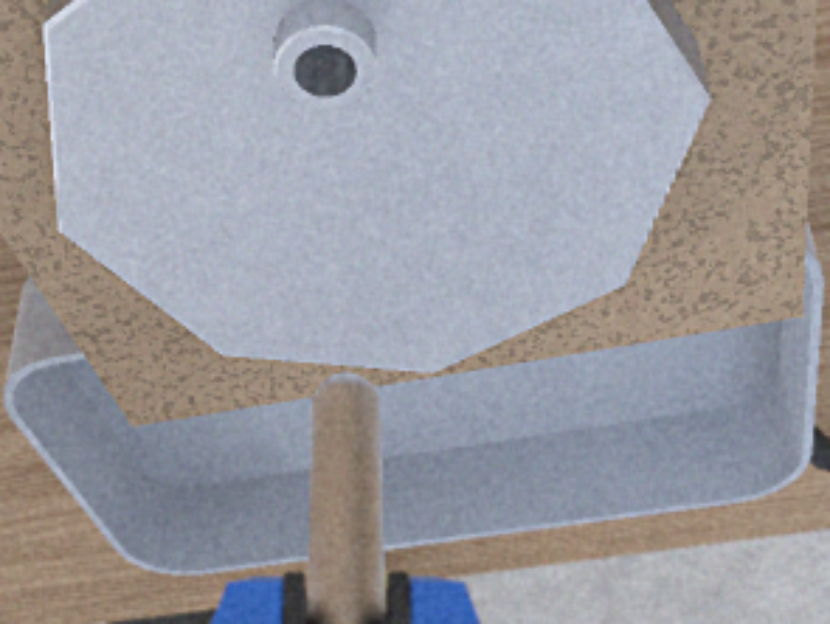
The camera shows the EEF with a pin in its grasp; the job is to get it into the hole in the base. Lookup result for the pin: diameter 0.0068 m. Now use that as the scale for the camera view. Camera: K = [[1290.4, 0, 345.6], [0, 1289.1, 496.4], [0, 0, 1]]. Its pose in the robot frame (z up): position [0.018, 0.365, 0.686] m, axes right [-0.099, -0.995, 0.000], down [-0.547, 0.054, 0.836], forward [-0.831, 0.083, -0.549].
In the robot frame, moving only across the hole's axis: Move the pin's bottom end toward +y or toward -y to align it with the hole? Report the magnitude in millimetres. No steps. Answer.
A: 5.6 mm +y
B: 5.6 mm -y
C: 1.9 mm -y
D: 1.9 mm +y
D
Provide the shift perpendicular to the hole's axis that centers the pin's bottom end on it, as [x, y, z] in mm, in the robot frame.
[4.8, 1.9, 0.0]
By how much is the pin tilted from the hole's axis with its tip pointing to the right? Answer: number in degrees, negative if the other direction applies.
0.0
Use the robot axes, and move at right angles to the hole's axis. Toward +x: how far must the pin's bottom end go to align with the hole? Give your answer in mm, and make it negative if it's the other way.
+4.8
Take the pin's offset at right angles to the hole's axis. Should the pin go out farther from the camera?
No
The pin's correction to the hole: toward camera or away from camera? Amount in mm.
Toward camera, 4.6 mm.
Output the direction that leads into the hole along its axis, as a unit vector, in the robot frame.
[0.00, 0.00, -1.00]
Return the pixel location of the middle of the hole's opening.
(325, 71)
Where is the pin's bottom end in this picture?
(346, 380)
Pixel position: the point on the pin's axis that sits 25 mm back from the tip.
(346, 604)
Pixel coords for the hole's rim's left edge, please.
(293, 71)
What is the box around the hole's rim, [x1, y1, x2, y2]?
[293, 45, 356, 96]
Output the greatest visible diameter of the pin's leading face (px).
31 px
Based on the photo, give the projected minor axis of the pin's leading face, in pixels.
19 px
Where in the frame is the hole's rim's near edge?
(325, 45)
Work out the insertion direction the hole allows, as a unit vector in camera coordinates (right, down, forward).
[0.00, -0.84, 0.55]
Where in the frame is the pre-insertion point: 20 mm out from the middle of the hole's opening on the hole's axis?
(323, 197)
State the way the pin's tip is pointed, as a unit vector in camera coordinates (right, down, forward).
[0.00, -0.84, 0.55]
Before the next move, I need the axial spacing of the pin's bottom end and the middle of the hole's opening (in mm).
40.8 mm
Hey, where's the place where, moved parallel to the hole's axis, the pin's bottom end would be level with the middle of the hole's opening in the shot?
(346, 104)
